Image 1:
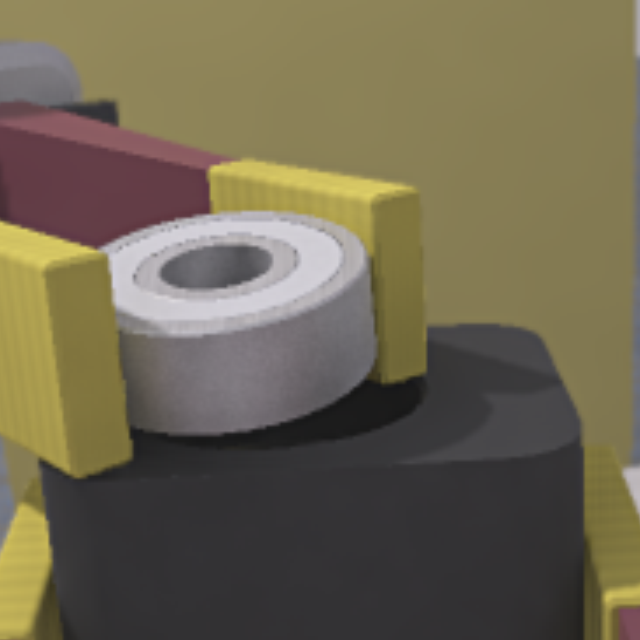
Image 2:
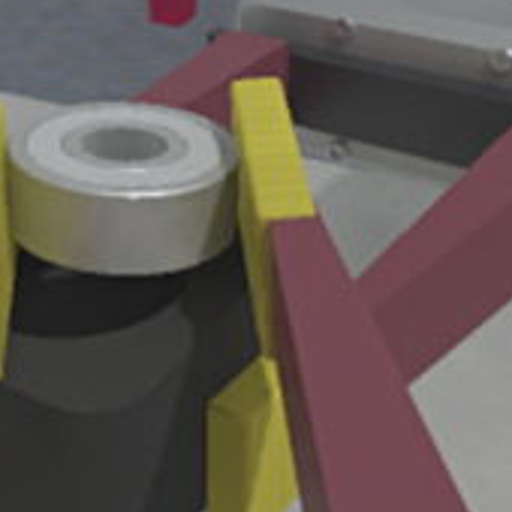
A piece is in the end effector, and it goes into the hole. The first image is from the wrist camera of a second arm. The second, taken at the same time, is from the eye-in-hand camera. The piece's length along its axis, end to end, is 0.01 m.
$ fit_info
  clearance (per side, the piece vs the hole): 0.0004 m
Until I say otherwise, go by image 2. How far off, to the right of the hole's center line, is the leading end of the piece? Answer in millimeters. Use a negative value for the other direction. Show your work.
Leading end at (121, 218), hole at (79, 260)
Gap along the axis ≈ 5.3 mm
Pushed straight in, it lands at (124, 252)
Its miss has a component of 46.2 px to the right
Scale that way ≈ 7.77 px/mm
Offset = 46.2 / 7.77 = 5.9 mm
Final answer: 5.9

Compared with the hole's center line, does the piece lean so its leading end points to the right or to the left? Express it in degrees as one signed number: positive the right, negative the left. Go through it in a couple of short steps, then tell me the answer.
Leading end at (121, 218)
10 mm back along its center line: (124, 145)
If it were straight, that would be at (114, 149)
The difference has a component of 10.5 px to the right
At about 8.05 px/mm, that's 10.5 / 8.05 = 1.3 mm
Its back end leans asin(1.3 / 10) = 7° that way, so its leading end points to the left
Final answer: -7

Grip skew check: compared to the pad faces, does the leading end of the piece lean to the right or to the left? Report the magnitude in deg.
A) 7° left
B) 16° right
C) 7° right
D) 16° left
A

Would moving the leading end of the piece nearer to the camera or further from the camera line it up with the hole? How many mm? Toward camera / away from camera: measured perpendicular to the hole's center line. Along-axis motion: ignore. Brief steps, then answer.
Image 2: leading end at (121, 218), hole at (79, 260)
Image 1: leading end at (229, 361), hole at (276, 396)
Let g be the gap along the axis, d the offset away from image 2's camera, and s the offset to the right in image 2
s ≈ 5.9 mm
In image 2 it looks 4.6 mm out along the axis: 0.82 g + 0.57 d - 0.01 s = 4.6
In image 1 it looks 3.8 mm out along the axis: 0.95 g - 0.25 d - 0.19 s = 3.8
Solving: g = 5.3 mm, d = 0.5 mm
Final answer: 0.5 mm nearer

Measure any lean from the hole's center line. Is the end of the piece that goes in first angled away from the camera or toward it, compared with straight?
toward

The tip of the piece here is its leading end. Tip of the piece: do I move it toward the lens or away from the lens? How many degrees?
Away from the lens, 6°

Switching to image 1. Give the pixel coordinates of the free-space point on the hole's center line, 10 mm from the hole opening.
(269, 302)

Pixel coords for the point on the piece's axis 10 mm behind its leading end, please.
(216, 268)

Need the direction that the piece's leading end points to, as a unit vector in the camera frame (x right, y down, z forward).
[0.09, 0.87, 0.48]

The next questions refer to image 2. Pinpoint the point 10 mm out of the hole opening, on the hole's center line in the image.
(71, 194)

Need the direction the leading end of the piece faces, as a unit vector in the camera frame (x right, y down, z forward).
[-0.04, 0.95, 0.32]

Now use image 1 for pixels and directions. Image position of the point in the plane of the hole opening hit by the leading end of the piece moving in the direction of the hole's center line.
(234, 412)

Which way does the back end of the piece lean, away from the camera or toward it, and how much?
Toward the camera, 9 degrees.

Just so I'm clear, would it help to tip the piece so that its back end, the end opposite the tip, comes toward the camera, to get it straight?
No

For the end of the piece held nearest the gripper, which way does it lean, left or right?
left

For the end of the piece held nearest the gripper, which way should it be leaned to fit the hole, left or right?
right
